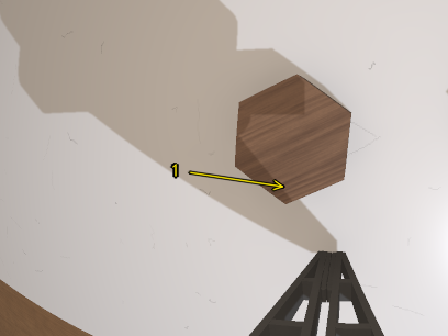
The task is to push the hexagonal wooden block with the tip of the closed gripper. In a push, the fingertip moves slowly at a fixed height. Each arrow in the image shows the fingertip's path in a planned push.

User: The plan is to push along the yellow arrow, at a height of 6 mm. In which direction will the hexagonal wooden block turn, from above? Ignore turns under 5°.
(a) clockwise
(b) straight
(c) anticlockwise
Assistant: c

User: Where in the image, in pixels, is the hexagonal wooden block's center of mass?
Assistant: [294, 138]

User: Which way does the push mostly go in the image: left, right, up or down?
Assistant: right

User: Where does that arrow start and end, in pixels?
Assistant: From [190, 172] to [282, 186]
